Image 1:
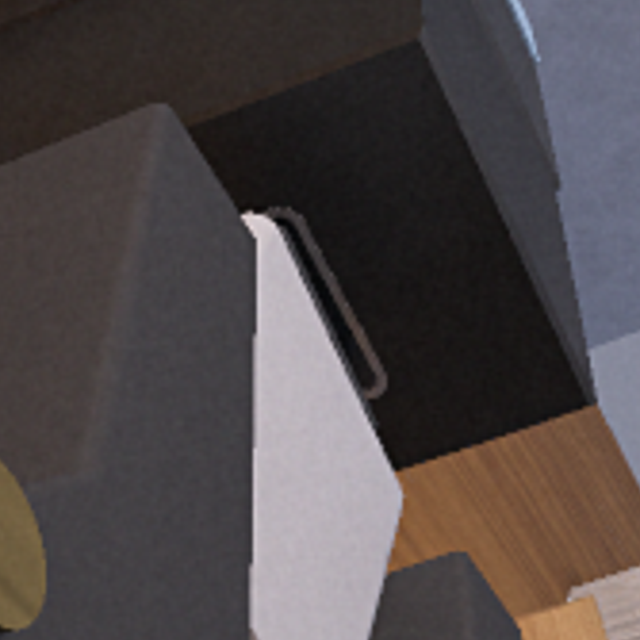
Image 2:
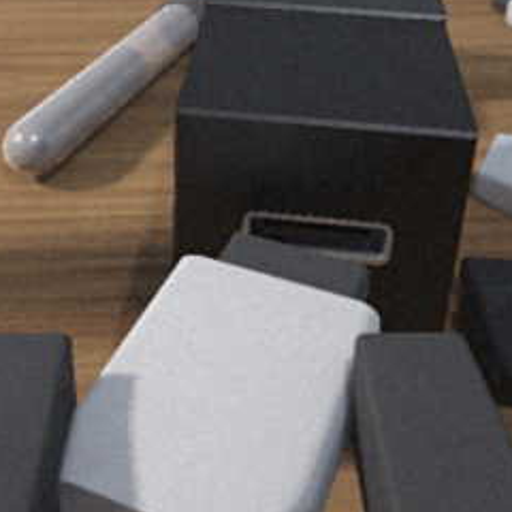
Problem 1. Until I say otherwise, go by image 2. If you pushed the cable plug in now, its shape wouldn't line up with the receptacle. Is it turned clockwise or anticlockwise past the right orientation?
It's turned anticlockwise past it.
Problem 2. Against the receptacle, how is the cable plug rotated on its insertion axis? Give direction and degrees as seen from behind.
Anticlockwise 1.7°
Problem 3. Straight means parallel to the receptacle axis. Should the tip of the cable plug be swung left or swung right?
It should be swung left.
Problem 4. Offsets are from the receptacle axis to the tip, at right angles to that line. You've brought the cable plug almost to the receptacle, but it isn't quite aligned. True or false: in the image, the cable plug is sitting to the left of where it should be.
True
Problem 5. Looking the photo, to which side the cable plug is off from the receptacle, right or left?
Left
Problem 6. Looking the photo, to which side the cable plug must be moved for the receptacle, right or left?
Right
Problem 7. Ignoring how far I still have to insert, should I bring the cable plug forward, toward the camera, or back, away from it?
I should bring it back.
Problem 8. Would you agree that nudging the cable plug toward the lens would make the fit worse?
Yes
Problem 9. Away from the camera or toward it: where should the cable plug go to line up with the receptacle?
Away from it
